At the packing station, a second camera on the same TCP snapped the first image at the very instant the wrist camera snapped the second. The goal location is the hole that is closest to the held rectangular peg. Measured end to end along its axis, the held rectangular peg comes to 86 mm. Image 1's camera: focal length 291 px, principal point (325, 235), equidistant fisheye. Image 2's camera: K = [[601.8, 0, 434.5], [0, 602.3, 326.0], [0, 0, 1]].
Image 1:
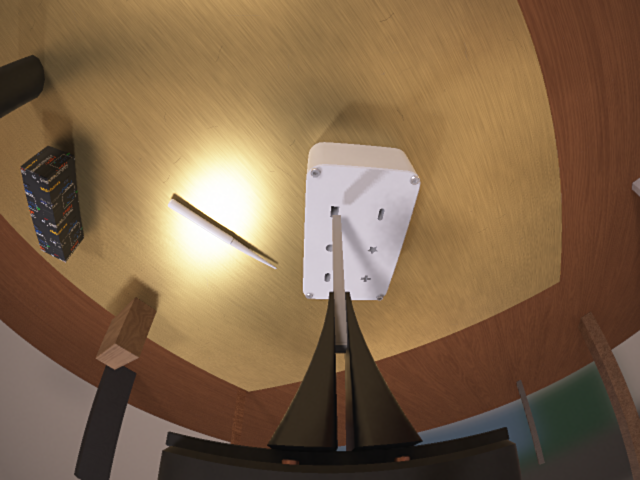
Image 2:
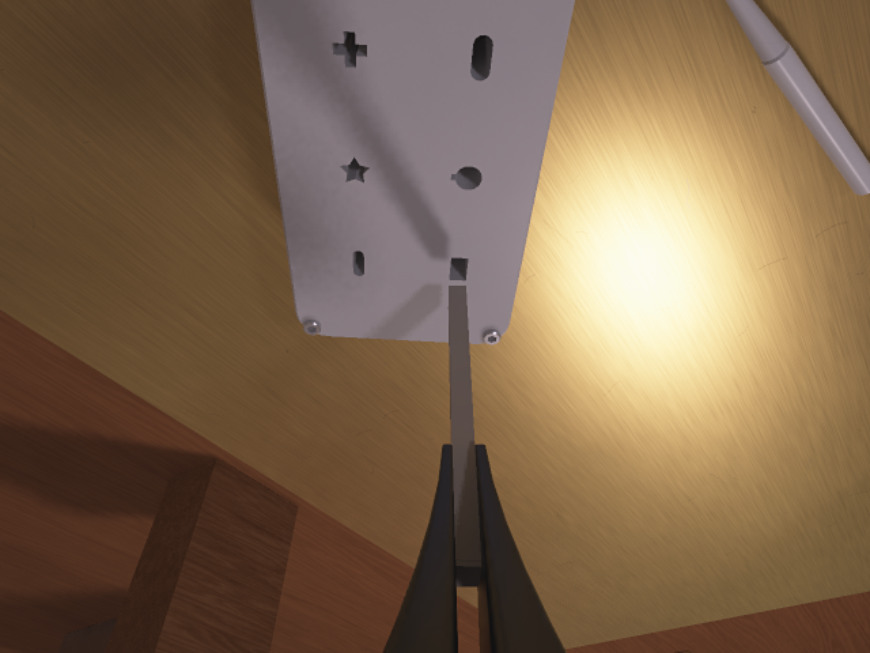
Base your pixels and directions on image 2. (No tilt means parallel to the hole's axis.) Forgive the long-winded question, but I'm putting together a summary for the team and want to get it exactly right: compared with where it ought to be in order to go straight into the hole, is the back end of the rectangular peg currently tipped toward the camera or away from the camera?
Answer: Toward

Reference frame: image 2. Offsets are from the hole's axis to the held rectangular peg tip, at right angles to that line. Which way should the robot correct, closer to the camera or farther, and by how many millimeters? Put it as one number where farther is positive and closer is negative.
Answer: -1.4 mm

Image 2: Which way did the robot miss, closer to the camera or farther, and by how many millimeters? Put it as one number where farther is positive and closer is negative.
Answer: +1.4 mm
